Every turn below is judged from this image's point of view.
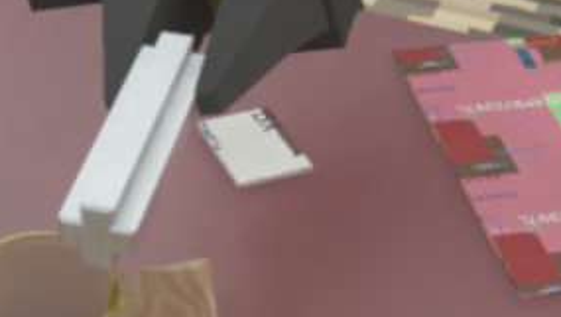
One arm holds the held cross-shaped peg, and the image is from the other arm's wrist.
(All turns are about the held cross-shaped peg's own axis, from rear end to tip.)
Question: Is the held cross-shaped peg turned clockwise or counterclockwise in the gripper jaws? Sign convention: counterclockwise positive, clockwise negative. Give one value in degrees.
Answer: -16.9

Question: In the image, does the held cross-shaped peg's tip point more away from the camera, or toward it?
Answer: toward
